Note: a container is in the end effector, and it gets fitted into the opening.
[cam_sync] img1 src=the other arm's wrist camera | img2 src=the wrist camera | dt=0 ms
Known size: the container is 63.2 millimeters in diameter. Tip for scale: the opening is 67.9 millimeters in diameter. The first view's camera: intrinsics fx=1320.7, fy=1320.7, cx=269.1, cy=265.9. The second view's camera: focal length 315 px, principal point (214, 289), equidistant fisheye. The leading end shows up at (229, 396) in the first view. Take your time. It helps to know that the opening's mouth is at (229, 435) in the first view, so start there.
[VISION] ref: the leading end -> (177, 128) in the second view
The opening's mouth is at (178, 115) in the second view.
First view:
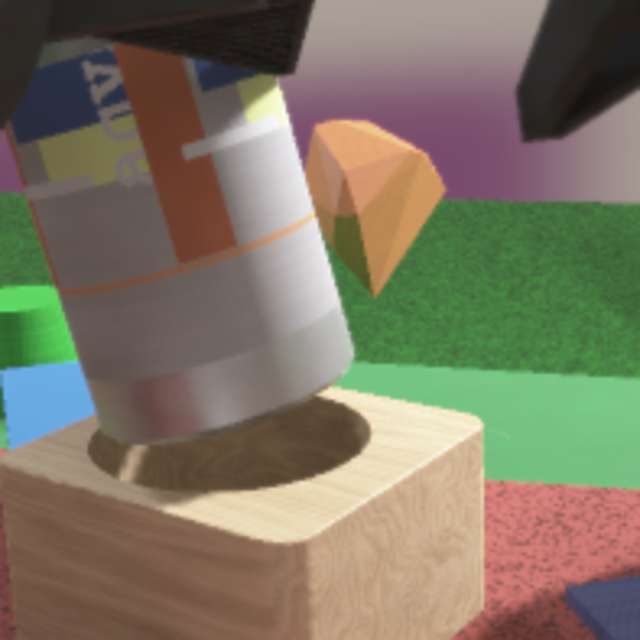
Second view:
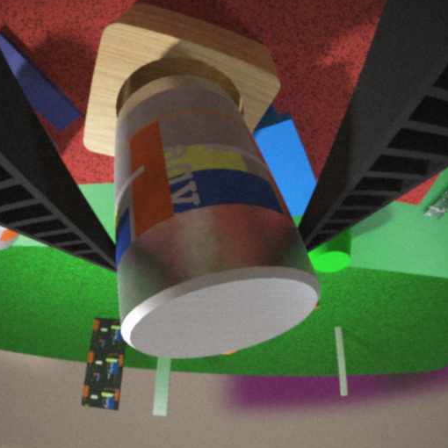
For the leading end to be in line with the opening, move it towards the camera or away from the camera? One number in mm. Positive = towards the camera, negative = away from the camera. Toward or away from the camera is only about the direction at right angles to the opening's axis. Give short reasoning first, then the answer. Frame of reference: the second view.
The second view: leading end at (177, 128), opening at (178, 115)
The first view: leading end at (229, 396), opening at (229, 435)
Let g be the gap along the axis, d the offset away from the second view's camera, and s the offset to the right in the second view
s ≈ 1.1 mm
In the second view it looks 7.1 mm out along the axis: 0.52 g + 0.85 d - 0.01 s = 7.1
In the first view it looks 9.4 mm out along the axis: 0.93 g + 0.3 d + 0.19 s = 9.4
Solving: g = 9.0 mm, d = 2.9 mm
Answer: 2.9
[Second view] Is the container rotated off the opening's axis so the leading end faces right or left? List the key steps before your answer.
Leading end at (177, 128)
50 mm back along its center line: (193, 194)
If it were straight, that would be at (163, 196)
The difference has a component of 28.7 px right
At about 2.47 px/mm, that's 28.7 / 2.47 = 11.6 mm
Its rear end leans asin(11.6 / 50) = 13° that way, so its leading end points left
Answer: left
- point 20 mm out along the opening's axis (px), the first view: (225, 355)
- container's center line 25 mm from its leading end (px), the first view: (200, 297)
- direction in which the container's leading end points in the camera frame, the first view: [0.28, 0.95, 0.16]
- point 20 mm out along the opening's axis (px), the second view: (173, 135)
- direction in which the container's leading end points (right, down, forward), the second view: [-0.21, -0.87, 0.45]
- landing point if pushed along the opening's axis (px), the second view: (179, 119)
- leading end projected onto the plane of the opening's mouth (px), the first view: (231, 430)
